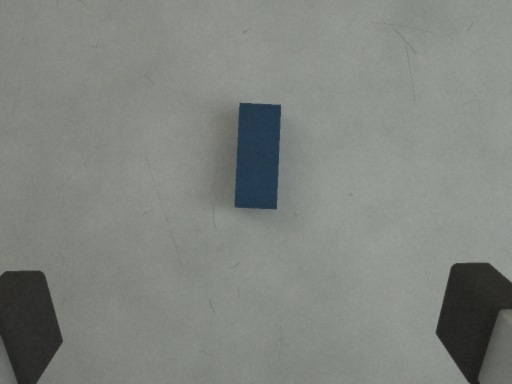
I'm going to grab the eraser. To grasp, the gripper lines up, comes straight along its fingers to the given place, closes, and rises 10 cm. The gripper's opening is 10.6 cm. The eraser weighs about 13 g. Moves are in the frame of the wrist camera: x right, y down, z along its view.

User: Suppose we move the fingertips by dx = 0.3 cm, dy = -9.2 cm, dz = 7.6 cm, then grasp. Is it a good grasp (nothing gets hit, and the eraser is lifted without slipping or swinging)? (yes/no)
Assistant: no

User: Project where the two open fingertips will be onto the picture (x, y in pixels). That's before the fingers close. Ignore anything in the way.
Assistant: (151, 68) and (367, 67)

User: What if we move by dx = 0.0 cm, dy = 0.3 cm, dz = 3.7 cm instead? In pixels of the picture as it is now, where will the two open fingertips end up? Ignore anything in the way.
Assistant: (112, 283) and (390, 278)

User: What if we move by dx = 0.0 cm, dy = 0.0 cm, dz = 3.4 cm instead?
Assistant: (107, 277) and (393, 272)

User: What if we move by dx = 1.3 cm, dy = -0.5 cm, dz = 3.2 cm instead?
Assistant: (141, 263) and (430, 258)

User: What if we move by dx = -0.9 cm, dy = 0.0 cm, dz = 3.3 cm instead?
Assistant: (81, 278) and (370, 272)

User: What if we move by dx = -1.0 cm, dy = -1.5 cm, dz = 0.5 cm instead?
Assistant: (30, 250) and (399, 244)
